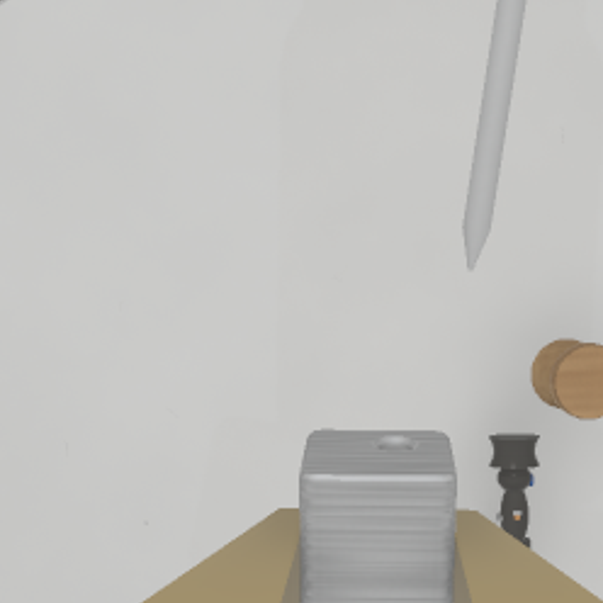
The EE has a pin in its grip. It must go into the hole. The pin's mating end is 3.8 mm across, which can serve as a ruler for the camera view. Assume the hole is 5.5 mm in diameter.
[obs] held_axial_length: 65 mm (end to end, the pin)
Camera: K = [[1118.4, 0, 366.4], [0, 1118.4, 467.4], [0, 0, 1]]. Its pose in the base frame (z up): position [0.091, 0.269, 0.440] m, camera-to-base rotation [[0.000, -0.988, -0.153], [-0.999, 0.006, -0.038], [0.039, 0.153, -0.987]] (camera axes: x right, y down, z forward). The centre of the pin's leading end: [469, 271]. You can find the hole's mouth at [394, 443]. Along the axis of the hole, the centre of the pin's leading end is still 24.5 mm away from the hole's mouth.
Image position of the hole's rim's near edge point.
[394, 449]
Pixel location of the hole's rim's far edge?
[395, 438]
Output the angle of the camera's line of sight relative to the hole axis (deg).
72.8 degrees
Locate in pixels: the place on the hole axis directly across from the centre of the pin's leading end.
[397, 271]
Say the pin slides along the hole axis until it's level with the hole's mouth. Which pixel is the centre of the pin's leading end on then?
[463, 442]
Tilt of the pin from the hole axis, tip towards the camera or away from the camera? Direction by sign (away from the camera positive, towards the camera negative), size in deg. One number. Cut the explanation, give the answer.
-8.3
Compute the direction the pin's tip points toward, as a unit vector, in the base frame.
[-0.99, 0.14, -0.04]
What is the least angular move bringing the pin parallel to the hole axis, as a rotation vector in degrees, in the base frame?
[-1, -8, 8]
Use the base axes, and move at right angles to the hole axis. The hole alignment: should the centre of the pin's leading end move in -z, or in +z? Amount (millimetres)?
+z, 1 mm
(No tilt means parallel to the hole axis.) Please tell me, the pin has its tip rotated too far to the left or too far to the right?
Too far to the left.
